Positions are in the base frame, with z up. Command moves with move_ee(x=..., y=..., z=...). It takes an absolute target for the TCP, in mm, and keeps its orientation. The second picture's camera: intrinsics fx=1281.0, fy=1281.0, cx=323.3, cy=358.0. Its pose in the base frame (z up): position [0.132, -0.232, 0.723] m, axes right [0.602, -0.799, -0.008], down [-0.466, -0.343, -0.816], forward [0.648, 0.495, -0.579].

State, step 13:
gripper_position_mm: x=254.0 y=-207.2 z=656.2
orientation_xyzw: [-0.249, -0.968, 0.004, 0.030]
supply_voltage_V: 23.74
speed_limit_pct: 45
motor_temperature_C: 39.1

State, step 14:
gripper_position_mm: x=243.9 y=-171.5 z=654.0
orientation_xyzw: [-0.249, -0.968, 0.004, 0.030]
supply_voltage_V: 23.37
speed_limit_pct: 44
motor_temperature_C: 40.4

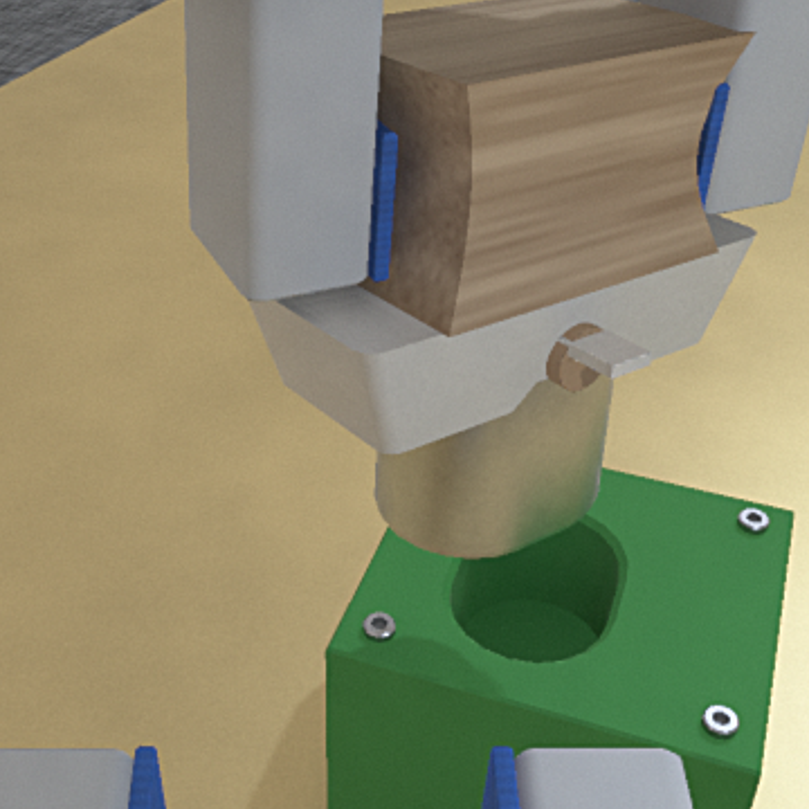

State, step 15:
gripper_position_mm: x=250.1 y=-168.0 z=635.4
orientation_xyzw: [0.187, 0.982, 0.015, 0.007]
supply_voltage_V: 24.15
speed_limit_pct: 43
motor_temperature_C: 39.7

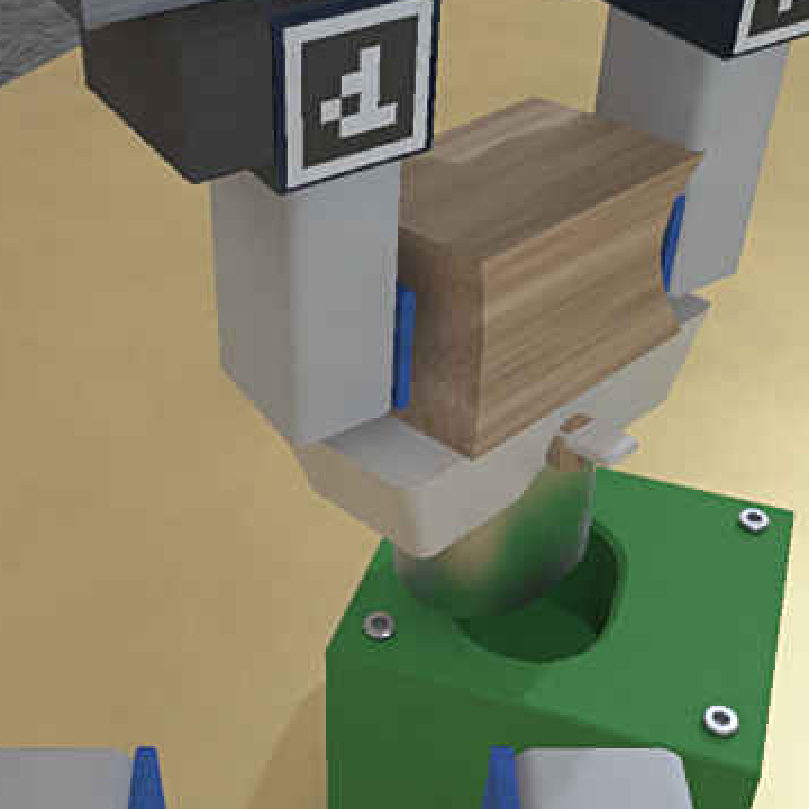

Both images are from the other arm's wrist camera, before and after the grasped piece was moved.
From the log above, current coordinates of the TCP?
x=250.1 y=-168.0 z=635.4
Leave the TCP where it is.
move_ee(x=250.1, y=-168.0, z=635.4)
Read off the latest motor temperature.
39.7 C
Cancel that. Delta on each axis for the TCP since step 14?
x=6.2 y=3.5 z=-18.6
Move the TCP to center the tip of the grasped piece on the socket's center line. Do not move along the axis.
move_ee(x=252.2, y=-174.2, z=635.4)
